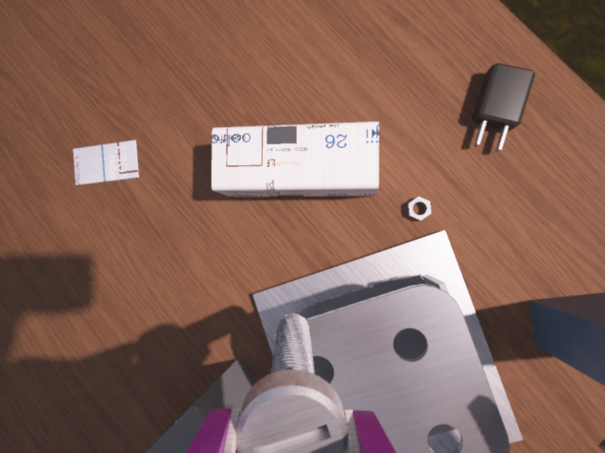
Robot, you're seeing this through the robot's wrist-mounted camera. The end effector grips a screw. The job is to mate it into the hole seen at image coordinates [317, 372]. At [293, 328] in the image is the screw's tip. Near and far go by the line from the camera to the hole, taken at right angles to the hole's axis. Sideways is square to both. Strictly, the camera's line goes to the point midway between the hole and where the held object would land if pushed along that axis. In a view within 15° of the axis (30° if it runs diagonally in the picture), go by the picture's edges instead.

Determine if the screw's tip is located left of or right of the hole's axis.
left
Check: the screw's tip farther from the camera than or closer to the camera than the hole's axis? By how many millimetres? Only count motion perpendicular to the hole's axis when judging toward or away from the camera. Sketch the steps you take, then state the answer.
Tip at [293, 328], hole at [317, 372]
Gap along the axis ≈ 6.8 mm
Pushed straight in, it lands at [295, 325]
Its miss has a component of 32.6 px closer to the camera
Scale that way ≈ 1.98 px/mm
Offset = 32.6 / 1.98 = 16.5 mm
Final answer: 16.5 mm closer
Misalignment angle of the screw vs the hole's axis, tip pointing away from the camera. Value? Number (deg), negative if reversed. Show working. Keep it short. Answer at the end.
Tip at [293, 328]
50 mm back along its center line: [292, 379]
If it were straight, that would be at [271, 360]
The difference has a component of 8.8 px farther from the camera
At about 2.78 px/mm, that's 8.8 / 2.78 = 3.2 mm
Its rear end leans asin(3.2 / 50) = 4° that way, so its tip points closer to the camera
Final answer: -4
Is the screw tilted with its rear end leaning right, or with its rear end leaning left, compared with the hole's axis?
right
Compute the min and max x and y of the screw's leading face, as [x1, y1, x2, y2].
[278, 314, 308, 342]
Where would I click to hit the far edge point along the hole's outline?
[311, 387]
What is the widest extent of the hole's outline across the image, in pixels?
34
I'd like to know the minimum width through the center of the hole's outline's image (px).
32
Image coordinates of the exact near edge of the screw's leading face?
[299, 315]
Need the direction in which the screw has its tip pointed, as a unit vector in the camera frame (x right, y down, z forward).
[0.00, -0.11, 0.99]
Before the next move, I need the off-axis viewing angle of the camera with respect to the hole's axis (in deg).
20
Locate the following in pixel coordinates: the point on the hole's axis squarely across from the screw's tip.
[316, 377]
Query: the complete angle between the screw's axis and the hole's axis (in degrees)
12
